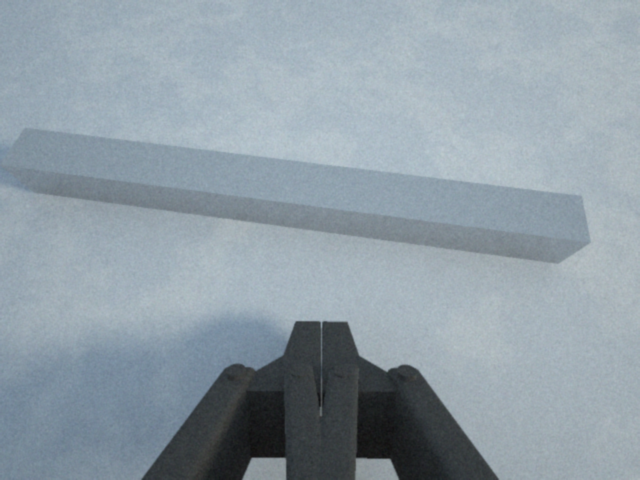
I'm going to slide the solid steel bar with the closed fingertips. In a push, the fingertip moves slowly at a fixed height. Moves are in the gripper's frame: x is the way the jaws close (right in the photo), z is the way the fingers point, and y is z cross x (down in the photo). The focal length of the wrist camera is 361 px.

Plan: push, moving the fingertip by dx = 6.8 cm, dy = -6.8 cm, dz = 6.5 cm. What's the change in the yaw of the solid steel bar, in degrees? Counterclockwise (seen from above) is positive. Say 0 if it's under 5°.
26

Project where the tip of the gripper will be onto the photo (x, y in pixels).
[479, 127]

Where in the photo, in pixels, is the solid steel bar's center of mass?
[285, 194]

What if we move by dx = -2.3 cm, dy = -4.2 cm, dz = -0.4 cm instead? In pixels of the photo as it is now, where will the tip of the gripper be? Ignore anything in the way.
[238, 223]
